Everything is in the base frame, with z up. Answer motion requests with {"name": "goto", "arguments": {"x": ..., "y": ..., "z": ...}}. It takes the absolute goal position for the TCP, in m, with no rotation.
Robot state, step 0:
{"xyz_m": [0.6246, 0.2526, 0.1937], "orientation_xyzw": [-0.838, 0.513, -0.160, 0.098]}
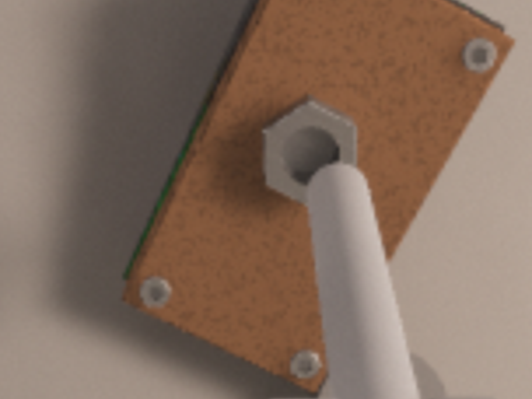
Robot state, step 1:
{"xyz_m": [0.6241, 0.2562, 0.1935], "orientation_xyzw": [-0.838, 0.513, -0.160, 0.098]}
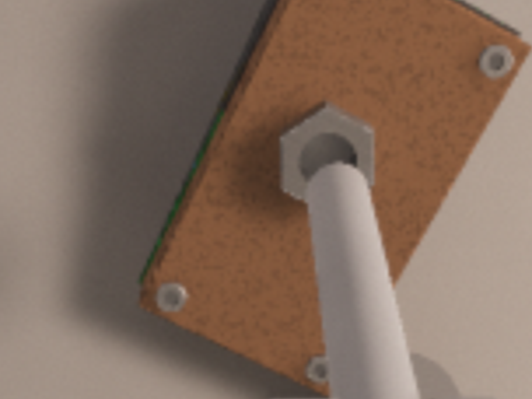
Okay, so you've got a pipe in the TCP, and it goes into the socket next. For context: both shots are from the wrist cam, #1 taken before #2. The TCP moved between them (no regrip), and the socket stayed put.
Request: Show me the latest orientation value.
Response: [-0.838, 0.513, -0.160, 0.098]
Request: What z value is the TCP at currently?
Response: 0.1935 m
